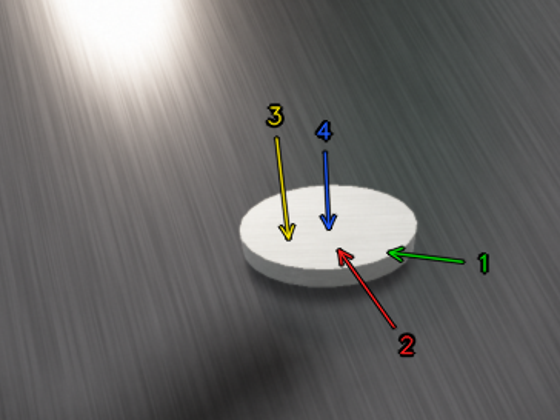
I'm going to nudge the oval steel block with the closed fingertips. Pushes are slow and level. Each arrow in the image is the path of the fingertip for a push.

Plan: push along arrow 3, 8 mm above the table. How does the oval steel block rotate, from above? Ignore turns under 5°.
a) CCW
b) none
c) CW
a

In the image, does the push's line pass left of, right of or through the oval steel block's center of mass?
Left of it

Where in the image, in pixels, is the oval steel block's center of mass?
(328, 235)

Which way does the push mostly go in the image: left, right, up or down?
down
